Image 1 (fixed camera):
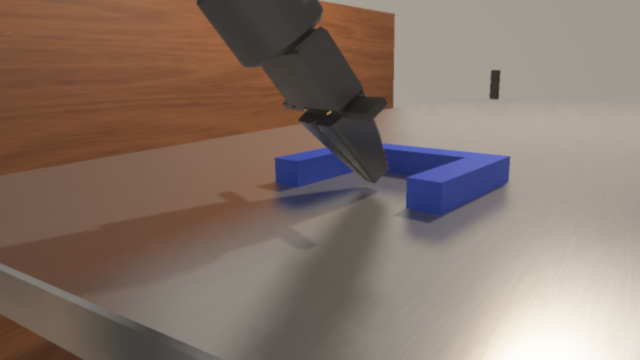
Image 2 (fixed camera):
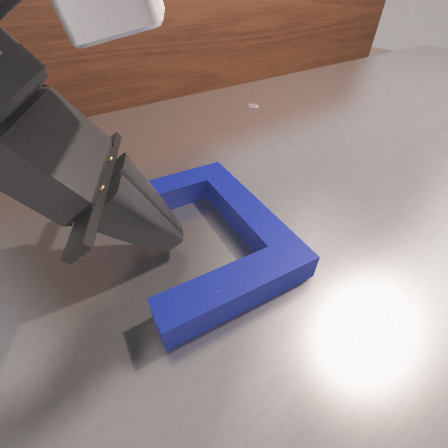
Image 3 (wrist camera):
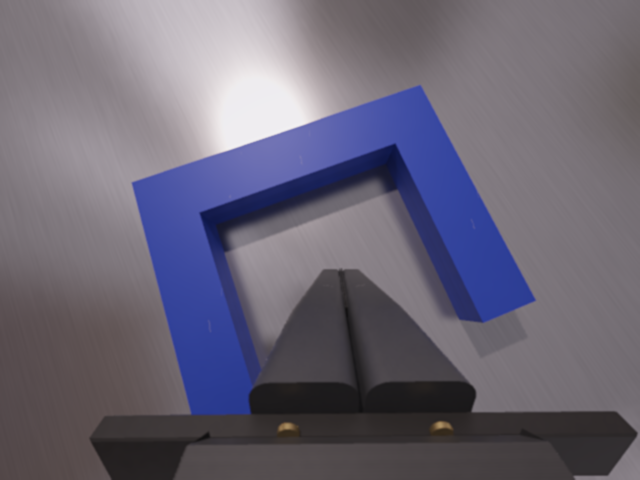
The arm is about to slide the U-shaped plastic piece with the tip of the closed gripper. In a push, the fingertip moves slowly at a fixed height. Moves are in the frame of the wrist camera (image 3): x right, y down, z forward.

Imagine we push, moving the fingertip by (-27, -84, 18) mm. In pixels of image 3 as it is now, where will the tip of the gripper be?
(288, 122)

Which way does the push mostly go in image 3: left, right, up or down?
up

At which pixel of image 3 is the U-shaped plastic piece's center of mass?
(314, 218)

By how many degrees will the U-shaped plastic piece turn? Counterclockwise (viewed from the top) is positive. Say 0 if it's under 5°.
0

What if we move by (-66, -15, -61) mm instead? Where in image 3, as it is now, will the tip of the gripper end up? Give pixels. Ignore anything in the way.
(98, 263)
